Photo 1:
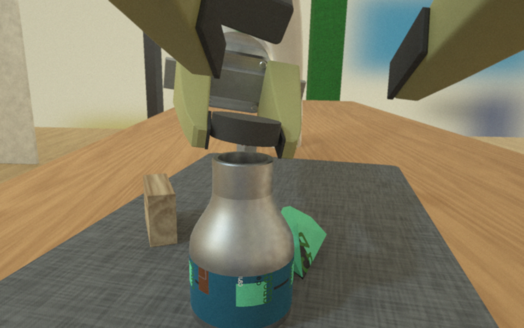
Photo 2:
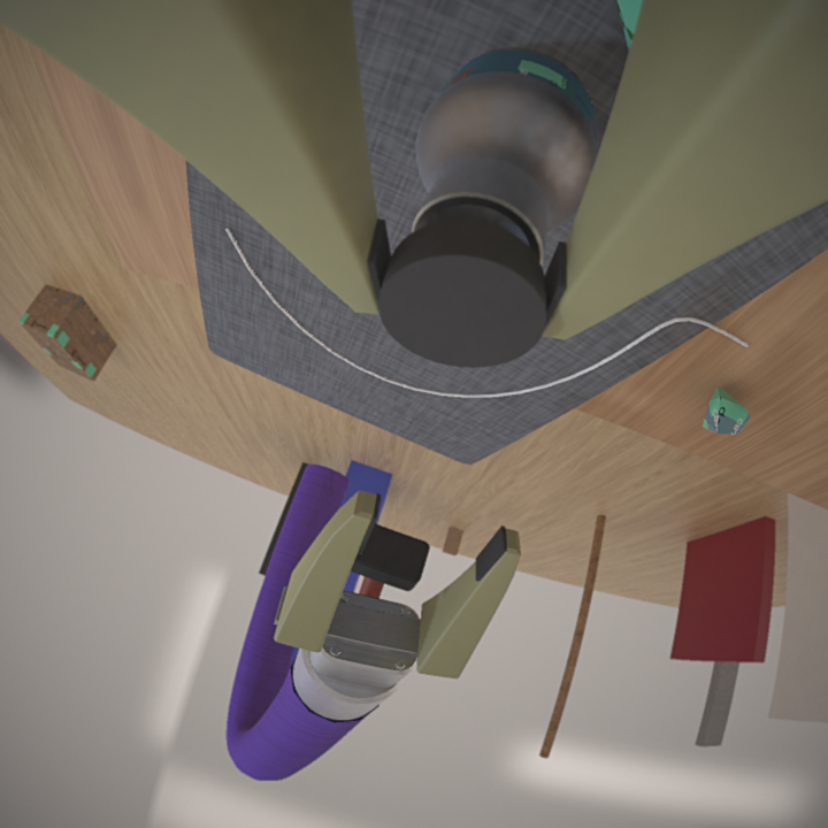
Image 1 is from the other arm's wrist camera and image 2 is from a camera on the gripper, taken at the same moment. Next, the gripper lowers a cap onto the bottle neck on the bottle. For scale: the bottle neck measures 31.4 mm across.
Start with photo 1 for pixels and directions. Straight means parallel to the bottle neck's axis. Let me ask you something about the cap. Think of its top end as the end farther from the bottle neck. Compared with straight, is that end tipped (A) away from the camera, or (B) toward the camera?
A

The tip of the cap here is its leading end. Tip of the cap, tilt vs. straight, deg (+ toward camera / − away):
2°

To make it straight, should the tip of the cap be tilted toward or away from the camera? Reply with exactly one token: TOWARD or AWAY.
AWAY

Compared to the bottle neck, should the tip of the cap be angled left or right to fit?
Right.

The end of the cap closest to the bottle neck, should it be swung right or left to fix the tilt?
It should be swung right.

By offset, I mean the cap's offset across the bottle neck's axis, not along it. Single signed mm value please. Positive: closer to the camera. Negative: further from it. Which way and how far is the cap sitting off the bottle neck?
1.2
